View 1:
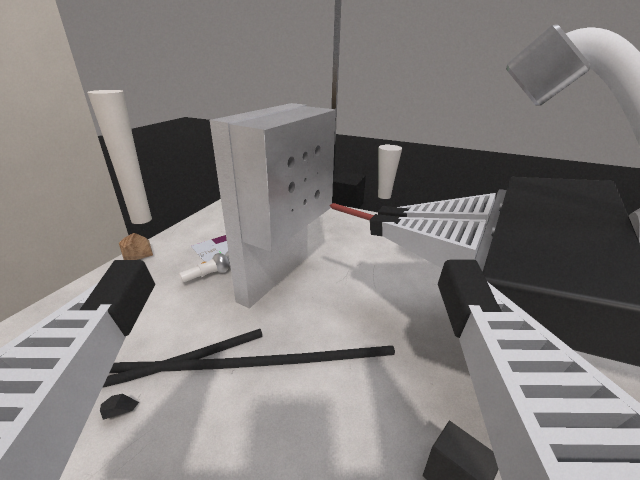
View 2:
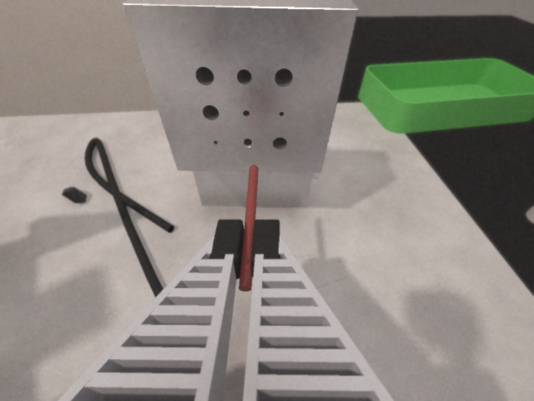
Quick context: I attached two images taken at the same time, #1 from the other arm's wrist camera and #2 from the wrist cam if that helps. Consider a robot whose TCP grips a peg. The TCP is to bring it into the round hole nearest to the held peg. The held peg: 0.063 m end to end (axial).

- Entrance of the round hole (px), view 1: [305, 202]
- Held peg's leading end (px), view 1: [329, 205]
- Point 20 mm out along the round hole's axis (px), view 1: [328, 208]
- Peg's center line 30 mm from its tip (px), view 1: [366, 216]
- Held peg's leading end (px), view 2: [254, 165]
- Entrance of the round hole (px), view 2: [247, 143]
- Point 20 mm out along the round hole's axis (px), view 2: [245, 167]
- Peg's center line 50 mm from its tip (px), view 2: [247, 256]
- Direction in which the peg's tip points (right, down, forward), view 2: [0.01, -0.78, 0.62]
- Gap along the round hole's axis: 18.7 mm
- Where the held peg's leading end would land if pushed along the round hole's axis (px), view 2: [255, 142]
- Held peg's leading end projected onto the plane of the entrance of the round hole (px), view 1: [308, 199]

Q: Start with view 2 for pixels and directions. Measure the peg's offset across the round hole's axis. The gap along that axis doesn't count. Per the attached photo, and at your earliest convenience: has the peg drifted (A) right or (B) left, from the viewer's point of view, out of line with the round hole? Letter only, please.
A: A

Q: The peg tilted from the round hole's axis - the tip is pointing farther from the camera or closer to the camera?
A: Closer

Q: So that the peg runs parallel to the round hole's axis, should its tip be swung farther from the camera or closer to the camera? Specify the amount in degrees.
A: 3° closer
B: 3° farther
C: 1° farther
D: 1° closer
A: B

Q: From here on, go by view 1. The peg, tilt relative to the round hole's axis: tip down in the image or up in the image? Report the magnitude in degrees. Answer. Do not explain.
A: Up, 3°
